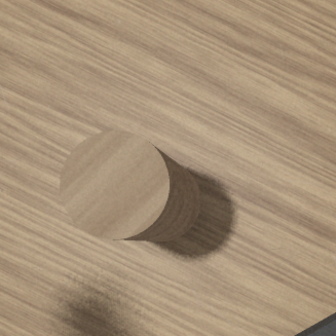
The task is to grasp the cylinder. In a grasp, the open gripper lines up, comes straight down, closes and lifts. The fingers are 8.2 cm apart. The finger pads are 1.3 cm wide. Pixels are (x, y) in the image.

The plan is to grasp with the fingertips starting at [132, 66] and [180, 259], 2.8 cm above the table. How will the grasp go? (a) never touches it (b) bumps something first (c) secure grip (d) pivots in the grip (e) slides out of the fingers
c
